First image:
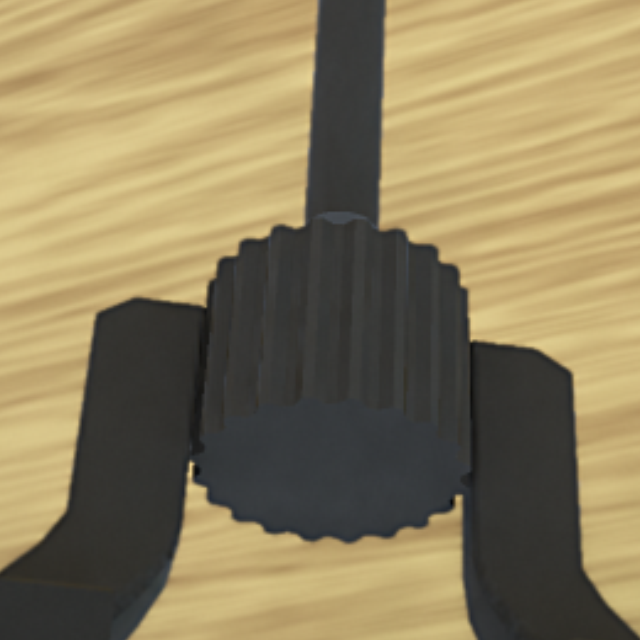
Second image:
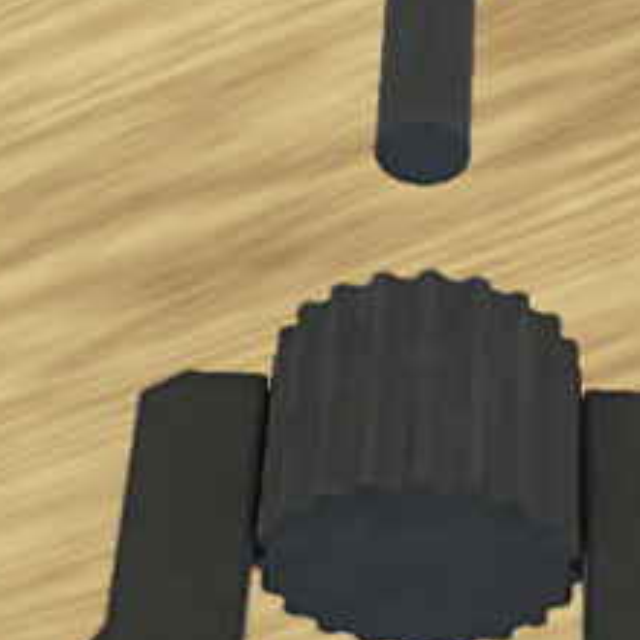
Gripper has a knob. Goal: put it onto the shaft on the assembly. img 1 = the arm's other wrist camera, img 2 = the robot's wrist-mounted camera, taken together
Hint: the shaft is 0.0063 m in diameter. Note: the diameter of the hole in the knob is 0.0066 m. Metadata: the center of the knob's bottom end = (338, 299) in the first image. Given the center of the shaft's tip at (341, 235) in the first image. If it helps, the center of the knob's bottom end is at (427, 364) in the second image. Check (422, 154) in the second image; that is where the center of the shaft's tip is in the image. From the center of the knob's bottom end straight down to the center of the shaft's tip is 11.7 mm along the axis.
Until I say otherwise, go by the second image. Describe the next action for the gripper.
Move the knob 1.0 mm left and 7.0 mm to the near side. Then slide it straight on.
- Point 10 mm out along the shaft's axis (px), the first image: (336, 335)
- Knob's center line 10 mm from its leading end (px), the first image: (333, 412)
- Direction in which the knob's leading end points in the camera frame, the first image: [0.03, -0.78, 0.63]
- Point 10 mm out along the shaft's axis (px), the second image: (415, 275)
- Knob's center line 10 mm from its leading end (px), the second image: (420, 498)
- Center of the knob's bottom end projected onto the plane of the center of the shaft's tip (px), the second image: (434, 223)
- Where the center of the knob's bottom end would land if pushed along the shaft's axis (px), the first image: (343, 180)
